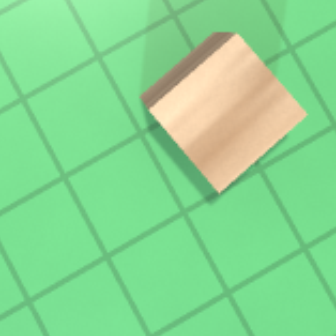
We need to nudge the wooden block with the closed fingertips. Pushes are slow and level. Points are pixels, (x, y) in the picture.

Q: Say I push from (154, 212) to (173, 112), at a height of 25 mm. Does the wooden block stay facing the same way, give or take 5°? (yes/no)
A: no
